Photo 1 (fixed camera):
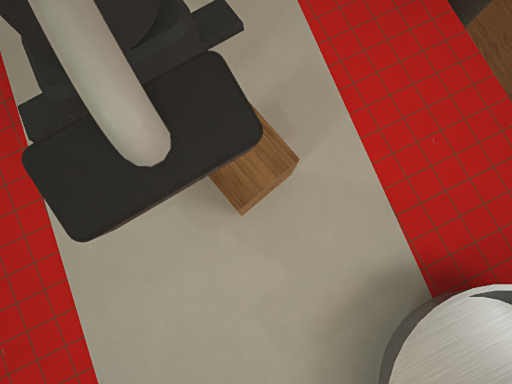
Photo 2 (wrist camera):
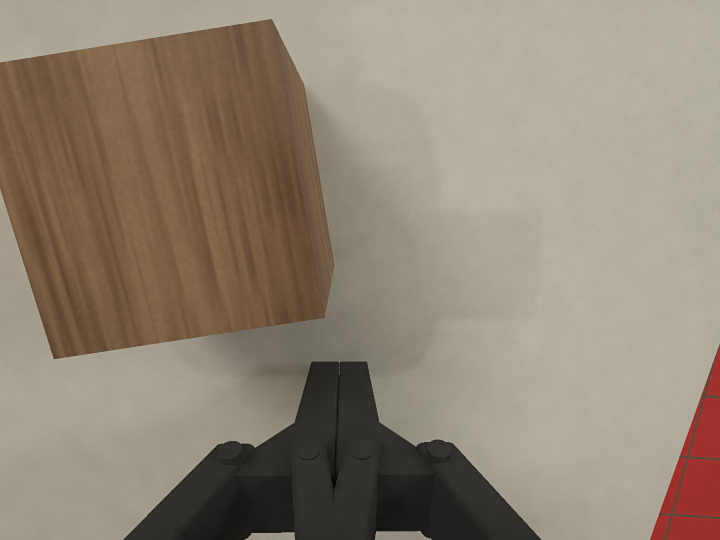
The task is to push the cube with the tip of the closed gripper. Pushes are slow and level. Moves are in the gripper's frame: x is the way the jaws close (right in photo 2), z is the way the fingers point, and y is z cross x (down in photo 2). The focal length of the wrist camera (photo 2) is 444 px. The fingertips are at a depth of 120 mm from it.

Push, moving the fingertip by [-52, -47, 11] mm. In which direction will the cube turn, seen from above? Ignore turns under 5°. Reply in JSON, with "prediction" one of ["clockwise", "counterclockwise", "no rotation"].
{"prediction": "clockwise"}

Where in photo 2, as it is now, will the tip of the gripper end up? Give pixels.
[125, 203]
